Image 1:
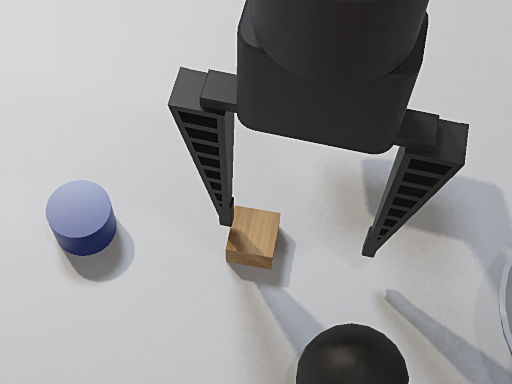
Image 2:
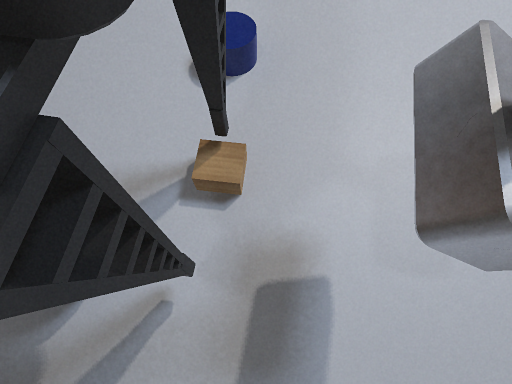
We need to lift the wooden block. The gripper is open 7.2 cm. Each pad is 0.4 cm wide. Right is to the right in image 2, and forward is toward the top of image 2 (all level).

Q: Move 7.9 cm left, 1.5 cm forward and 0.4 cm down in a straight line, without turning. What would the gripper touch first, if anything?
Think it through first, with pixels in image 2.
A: Path of the gripper's tip: [206, 193] to [69, 172]
Height above the table: 2.5 cm to 2.0 cm
After 4.2 cm, a finger hits the ball at [91, 257].
Answer: The ball
